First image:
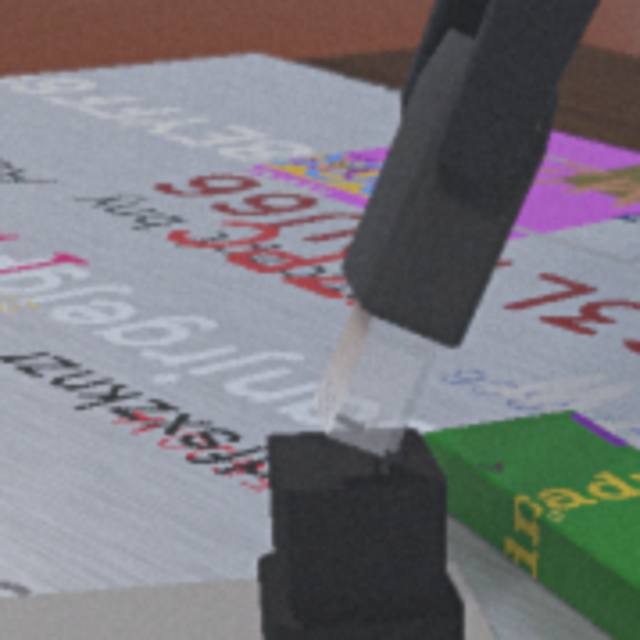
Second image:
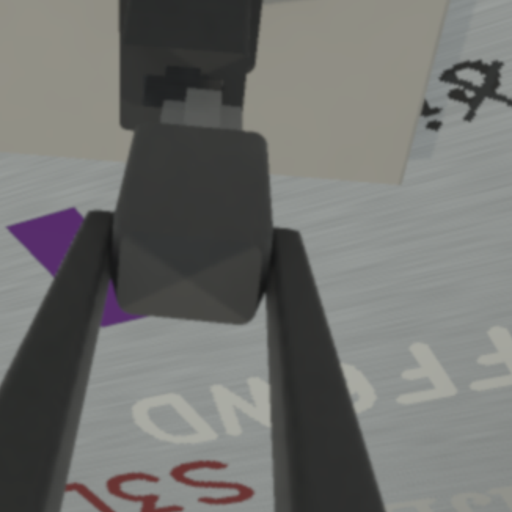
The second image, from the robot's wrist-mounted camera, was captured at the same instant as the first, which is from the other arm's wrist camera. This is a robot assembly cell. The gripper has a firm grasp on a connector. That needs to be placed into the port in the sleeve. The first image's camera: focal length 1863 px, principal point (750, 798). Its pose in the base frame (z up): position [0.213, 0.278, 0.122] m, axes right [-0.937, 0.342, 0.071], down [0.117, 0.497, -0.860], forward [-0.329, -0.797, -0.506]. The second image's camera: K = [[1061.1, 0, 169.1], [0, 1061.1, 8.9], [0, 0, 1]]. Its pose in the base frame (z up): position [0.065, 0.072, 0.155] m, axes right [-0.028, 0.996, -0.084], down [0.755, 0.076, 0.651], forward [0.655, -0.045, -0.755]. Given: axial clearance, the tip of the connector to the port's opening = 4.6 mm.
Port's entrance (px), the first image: (354, 457)
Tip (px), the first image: (346, 430)
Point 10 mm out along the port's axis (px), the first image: (351, 374)
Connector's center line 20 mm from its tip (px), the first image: (415, 269)
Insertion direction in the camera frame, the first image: [-0.07, 0.86, 0.51]
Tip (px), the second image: (201, 123)
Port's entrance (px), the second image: (181, 93)
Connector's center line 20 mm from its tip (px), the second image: (196, 182)
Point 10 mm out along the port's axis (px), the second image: (176, 142)
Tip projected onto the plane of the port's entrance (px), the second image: (203, 101)
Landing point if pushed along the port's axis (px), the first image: (348, 468)
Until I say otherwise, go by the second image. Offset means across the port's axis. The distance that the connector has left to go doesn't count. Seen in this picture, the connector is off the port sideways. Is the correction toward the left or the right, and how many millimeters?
Toward the left, 3.4 mm
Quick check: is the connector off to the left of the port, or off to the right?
It's off to the right.
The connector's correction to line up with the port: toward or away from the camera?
Toward
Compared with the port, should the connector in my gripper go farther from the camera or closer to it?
It should go closer to the camera.
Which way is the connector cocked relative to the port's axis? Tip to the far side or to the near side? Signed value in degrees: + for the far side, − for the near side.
25
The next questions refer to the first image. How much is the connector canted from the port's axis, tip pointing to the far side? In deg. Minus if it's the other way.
-4
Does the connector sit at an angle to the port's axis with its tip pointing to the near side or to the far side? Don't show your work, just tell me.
Near side
